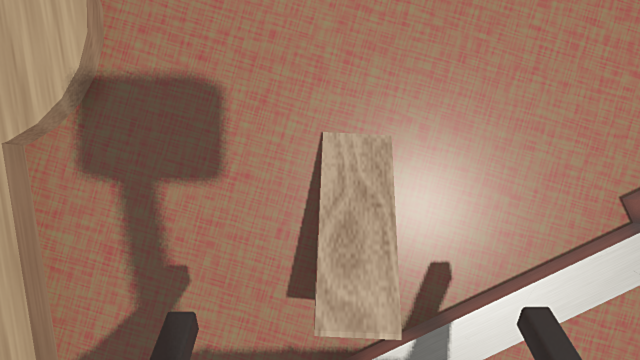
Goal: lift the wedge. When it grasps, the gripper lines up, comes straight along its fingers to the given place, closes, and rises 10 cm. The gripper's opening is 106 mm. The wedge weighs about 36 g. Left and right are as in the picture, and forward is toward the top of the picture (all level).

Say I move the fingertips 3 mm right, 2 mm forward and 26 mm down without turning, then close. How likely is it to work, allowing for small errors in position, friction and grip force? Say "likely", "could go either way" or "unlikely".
likely

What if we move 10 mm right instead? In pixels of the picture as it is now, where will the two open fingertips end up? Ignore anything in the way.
(229, 320) and (549, 315)

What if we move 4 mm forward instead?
(197, 307) and (518, 303)
